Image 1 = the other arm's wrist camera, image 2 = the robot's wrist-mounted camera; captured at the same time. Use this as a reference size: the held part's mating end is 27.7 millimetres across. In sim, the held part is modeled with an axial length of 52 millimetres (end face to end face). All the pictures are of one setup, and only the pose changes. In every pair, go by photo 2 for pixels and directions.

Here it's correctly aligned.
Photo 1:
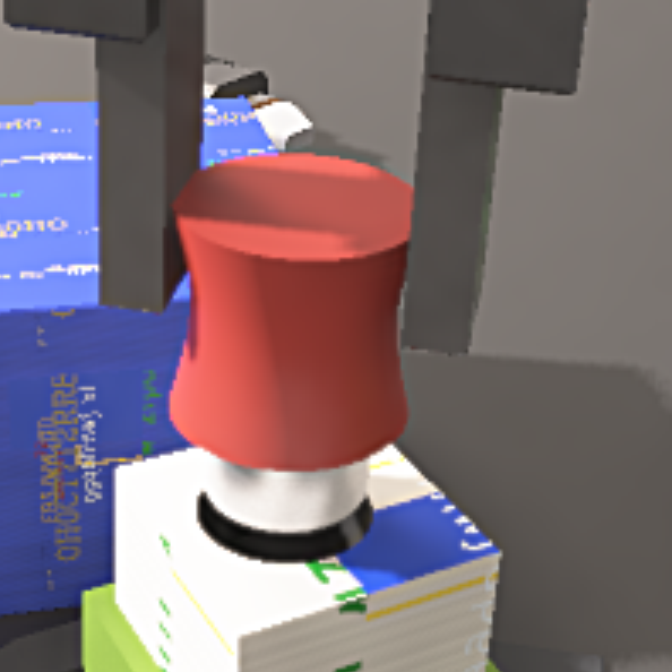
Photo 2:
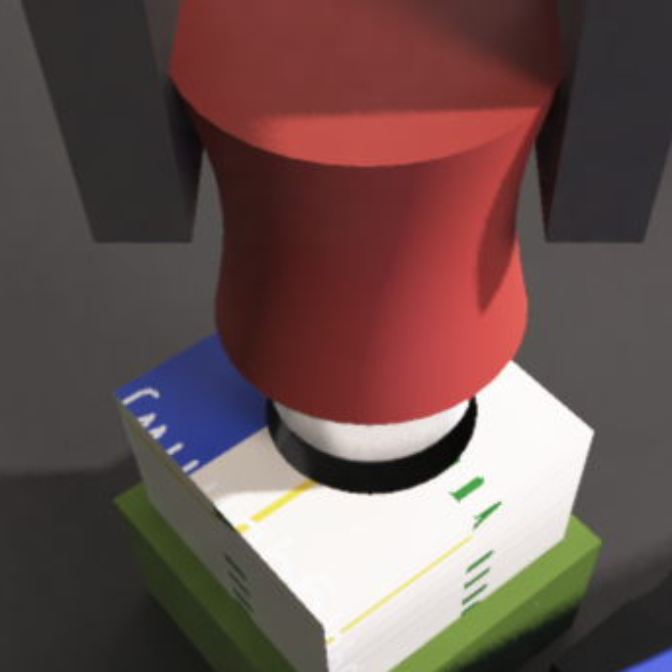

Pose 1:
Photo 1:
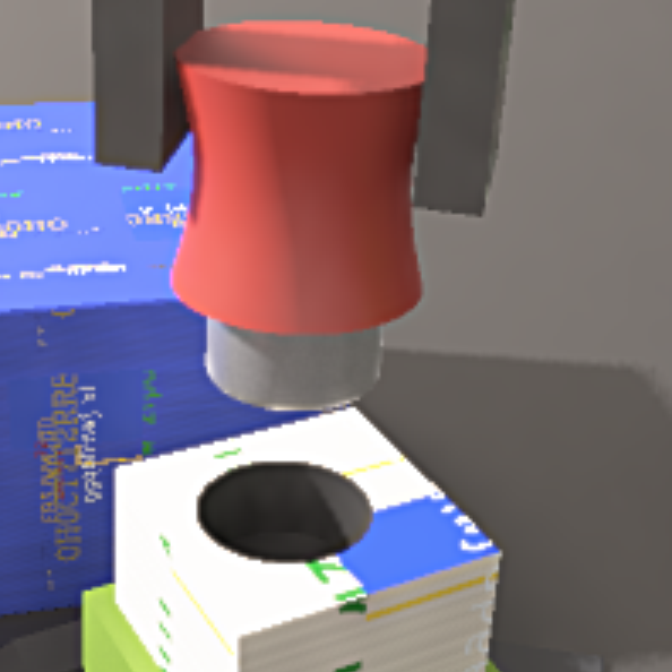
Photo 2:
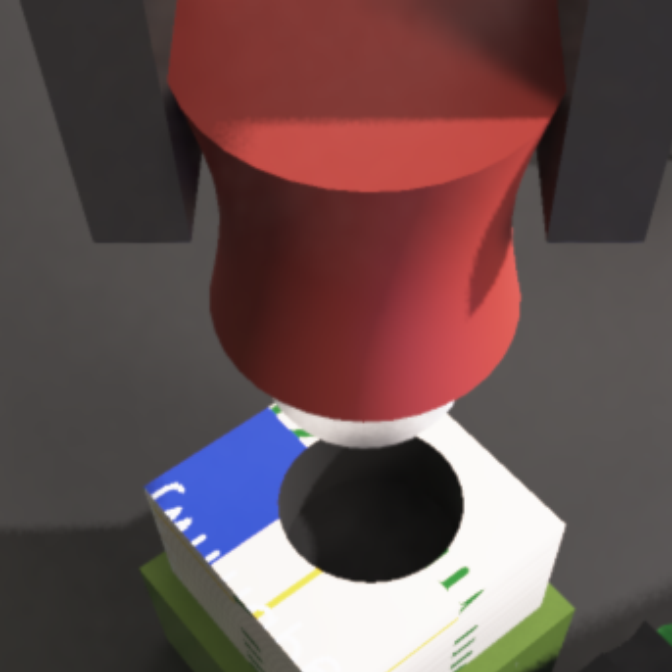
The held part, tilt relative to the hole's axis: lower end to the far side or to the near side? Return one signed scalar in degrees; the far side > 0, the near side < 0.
+4

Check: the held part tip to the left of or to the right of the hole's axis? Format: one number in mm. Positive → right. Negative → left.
-0.9

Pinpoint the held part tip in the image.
(364, 367)

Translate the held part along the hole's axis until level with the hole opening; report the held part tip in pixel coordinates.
(365, 483)

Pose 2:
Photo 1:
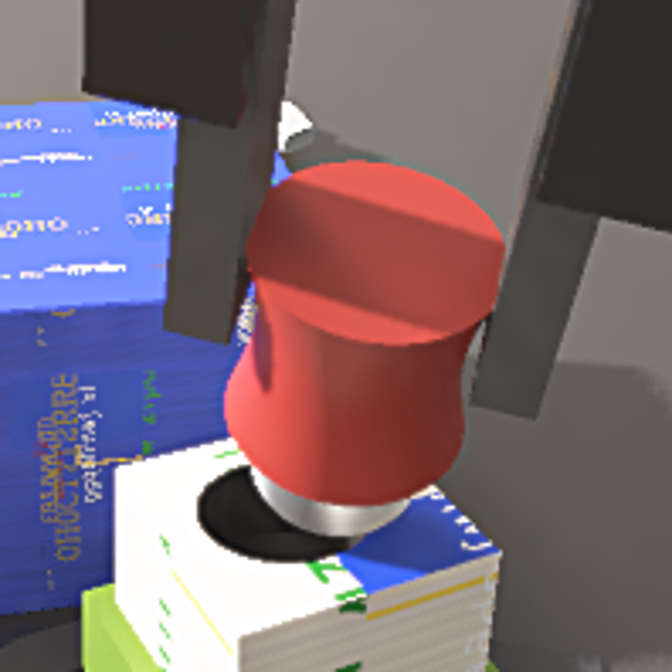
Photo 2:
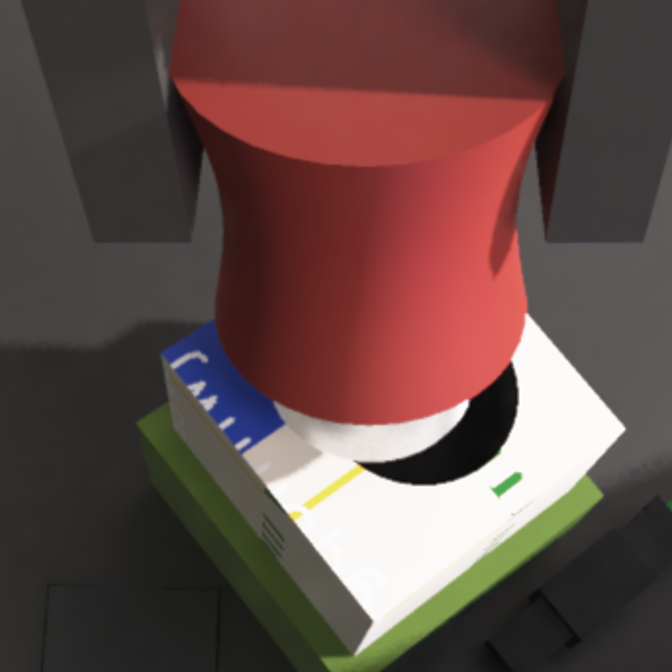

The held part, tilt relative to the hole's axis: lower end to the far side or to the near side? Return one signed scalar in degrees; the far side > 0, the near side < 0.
-13

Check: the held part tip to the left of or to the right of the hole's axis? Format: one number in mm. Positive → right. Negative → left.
-6.4

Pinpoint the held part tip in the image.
(371, 384)

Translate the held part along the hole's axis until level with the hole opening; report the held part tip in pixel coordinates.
(366, 403)

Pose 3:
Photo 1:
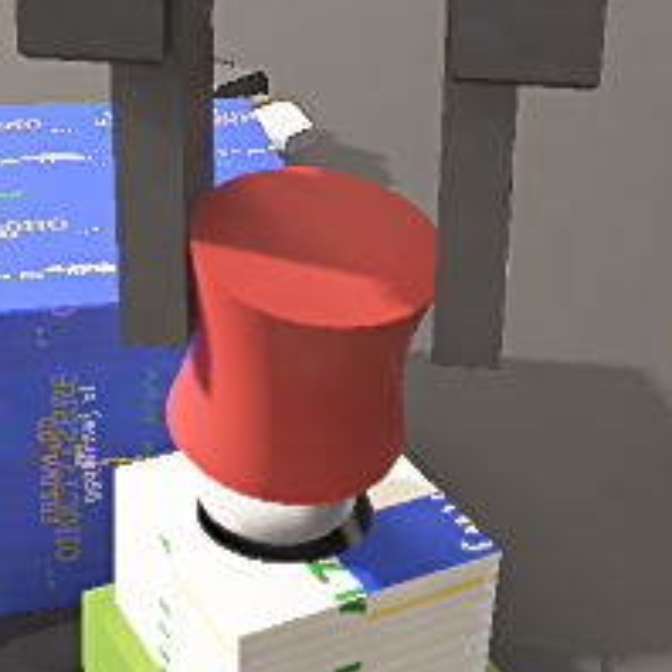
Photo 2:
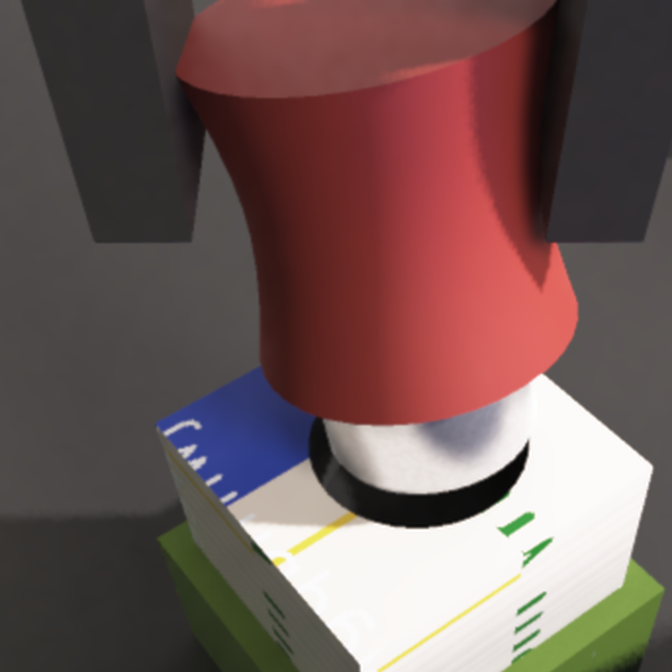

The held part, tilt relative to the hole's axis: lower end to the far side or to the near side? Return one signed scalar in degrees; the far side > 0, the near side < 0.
-10

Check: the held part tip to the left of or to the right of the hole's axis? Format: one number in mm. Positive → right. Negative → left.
+2.0

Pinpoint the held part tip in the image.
(432, 426)

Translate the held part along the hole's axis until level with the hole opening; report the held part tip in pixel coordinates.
(433, 445)

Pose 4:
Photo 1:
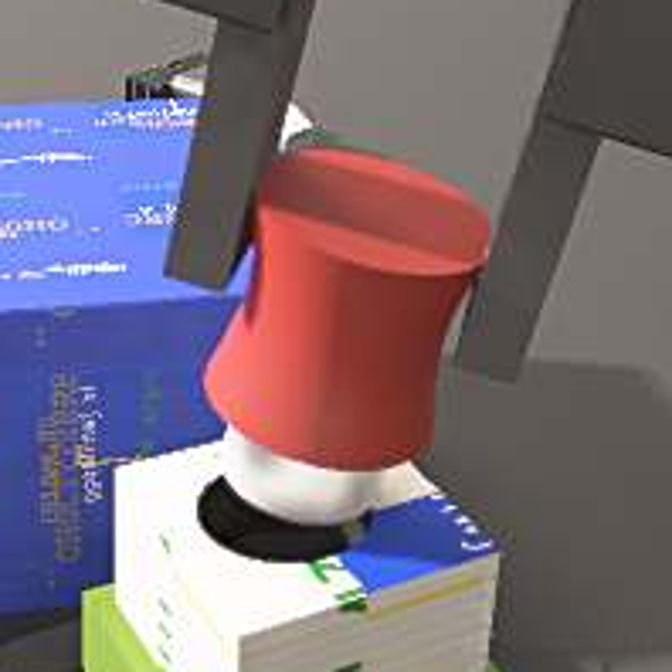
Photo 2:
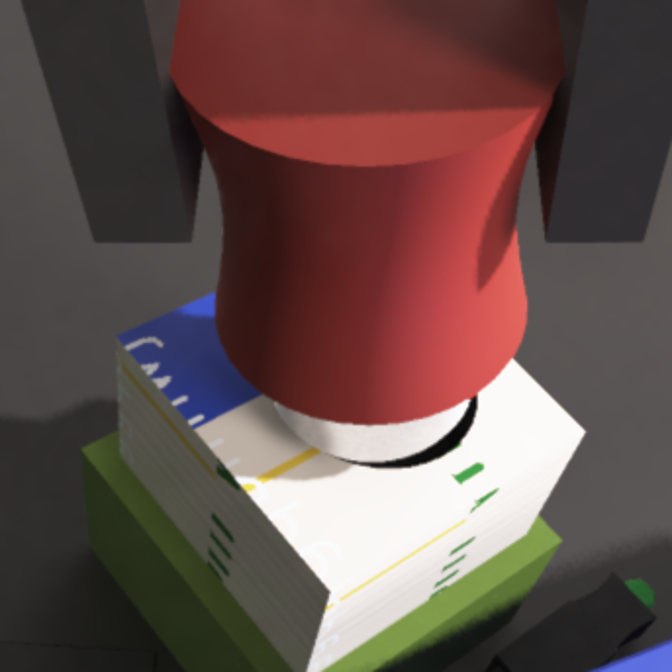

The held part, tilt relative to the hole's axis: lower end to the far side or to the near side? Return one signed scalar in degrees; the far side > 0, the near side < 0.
+3

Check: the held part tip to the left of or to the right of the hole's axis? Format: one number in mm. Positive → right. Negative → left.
-0.7

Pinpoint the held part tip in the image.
(371, 384)

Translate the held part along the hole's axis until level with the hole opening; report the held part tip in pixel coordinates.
(365, 404)
